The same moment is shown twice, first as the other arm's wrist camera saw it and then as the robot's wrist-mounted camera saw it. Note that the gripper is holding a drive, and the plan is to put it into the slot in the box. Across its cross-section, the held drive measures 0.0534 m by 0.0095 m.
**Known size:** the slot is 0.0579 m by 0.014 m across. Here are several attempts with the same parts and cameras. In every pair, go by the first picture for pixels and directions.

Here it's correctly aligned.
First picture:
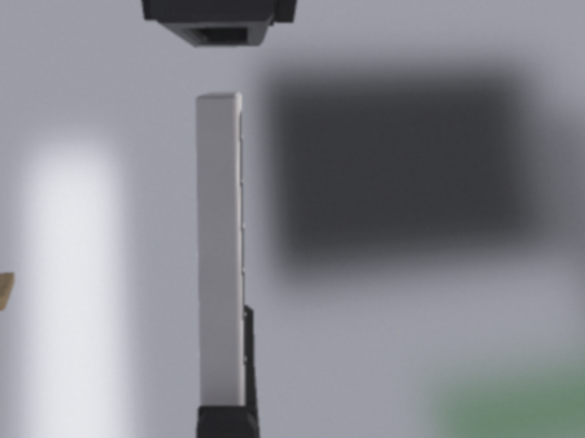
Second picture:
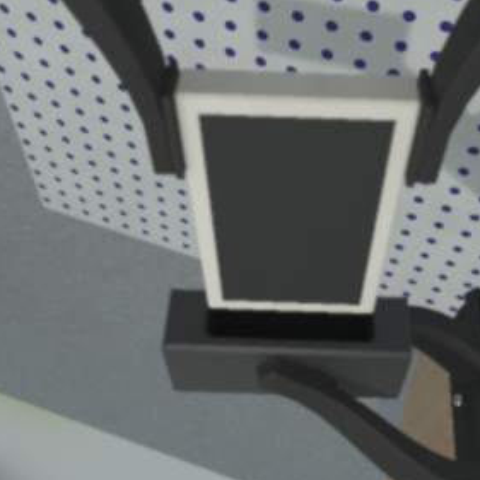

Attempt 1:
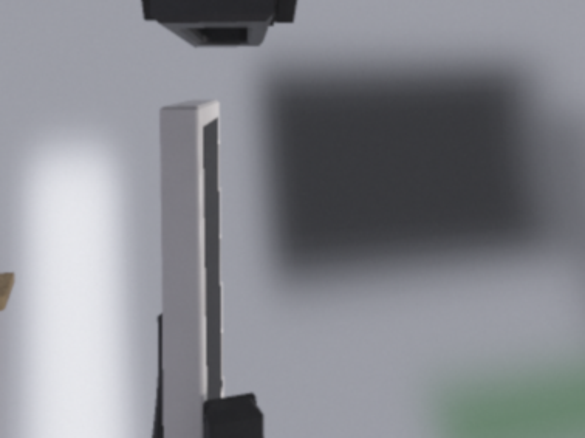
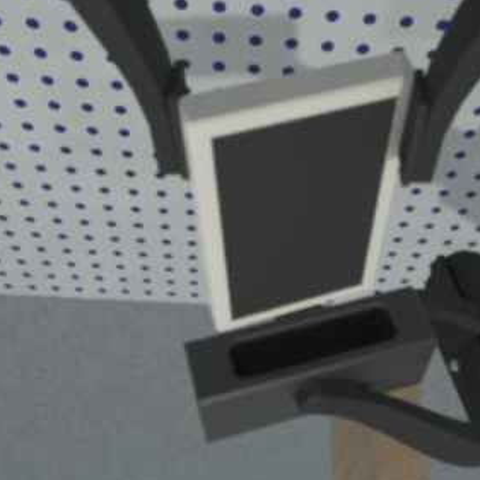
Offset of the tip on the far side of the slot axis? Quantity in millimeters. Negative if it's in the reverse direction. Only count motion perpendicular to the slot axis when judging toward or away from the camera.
+5.9
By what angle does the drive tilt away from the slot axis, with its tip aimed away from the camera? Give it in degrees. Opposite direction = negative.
0
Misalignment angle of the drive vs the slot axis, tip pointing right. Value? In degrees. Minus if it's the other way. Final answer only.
0
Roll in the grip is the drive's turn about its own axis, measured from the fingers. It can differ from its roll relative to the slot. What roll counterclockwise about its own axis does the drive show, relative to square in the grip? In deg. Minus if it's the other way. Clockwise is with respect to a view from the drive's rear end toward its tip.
+20
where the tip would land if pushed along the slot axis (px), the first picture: (192, 39)
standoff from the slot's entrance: 17.0 mm

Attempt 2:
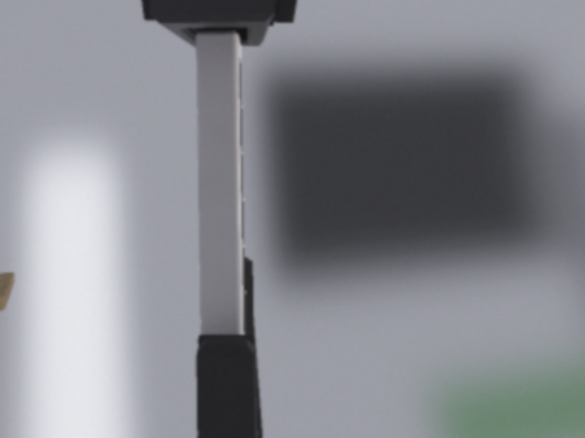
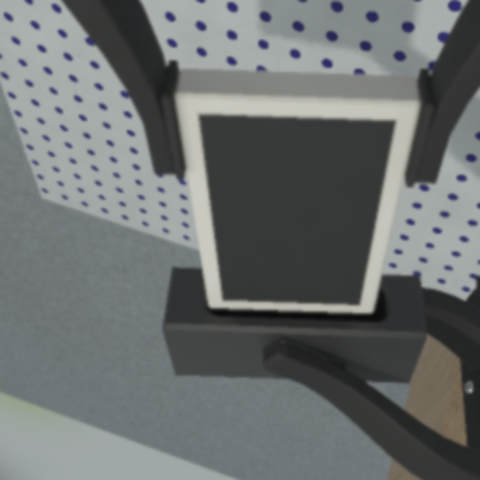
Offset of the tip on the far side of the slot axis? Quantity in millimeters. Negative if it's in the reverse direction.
+2.2
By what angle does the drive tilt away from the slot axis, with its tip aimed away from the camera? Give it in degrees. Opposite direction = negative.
0
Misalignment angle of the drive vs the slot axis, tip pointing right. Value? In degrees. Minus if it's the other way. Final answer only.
0
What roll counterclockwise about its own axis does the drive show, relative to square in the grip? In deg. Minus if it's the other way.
0
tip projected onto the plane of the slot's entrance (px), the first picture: (221, 38)
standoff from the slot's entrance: 0.4 mm

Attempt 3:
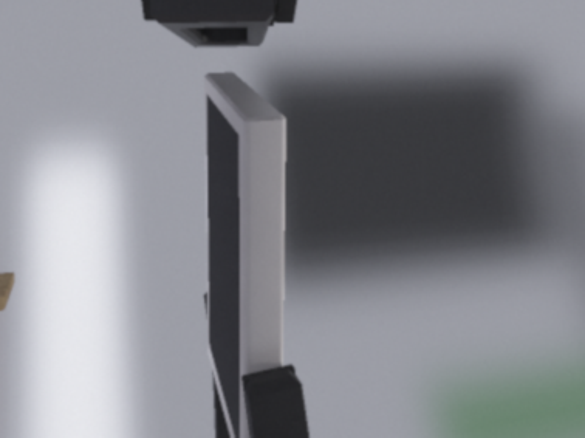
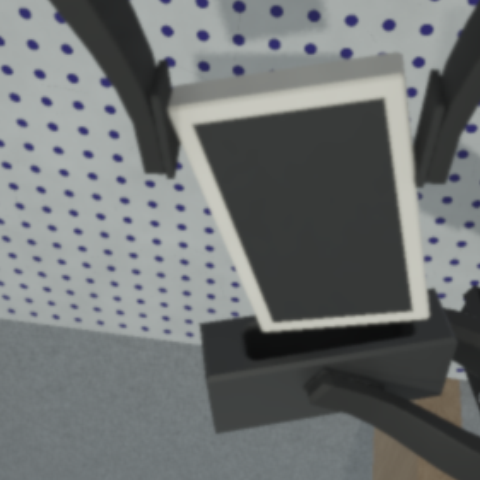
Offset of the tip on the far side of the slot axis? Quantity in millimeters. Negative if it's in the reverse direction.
-3.4
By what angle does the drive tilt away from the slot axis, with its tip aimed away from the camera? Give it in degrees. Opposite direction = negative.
-12
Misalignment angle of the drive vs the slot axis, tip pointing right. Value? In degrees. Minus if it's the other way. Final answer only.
+1
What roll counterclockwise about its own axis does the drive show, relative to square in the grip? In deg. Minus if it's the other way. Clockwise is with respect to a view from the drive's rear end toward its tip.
-1
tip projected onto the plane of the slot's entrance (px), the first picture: (237, 36)
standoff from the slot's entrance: 14.0 mm
